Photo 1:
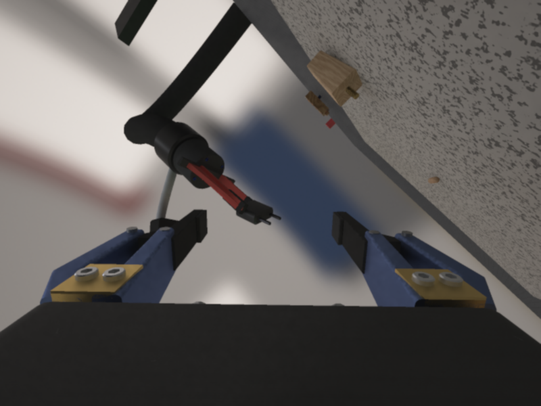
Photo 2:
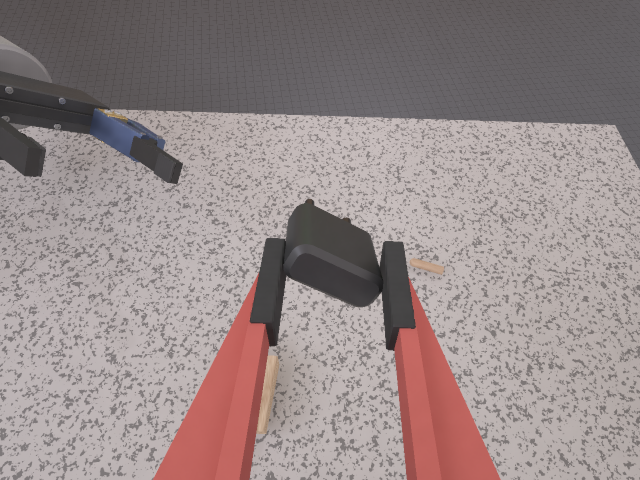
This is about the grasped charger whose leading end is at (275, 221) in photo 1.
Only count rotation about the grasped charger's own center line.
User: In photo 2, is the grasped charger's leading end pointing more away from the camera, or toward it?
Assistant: away
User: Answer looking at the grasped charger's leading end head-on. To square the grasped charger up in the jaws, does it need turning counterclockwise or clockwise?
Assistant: clockwise
